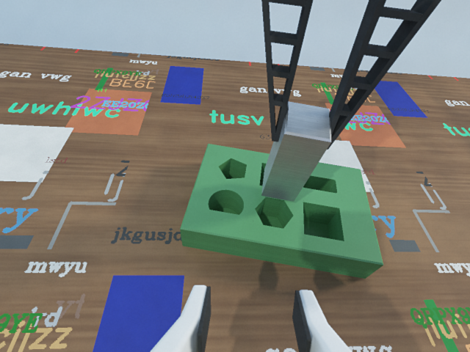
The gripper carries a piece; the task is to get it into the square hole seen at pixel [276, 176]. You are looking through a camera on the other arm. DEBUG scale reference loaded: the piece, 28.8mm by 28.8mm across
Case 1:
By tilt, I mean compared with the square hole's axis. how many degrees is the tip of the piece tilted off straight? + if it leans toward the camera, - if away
-9°
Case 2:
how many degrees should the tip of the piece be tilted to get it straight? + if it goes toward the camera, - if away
+9°
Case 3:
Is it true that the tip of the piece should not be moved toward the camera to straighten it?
No
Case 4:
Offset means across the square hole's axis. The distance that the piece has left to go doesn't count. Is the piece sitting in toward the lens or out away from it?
in
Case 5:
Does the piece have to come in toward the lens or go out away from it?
out
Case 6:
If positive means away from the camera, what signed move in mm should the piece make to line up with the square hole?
+20.3 mm
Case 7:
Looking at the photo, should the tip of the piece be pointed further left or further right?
It should be pointed further right.
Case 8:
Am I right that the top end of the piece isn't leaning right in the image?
No
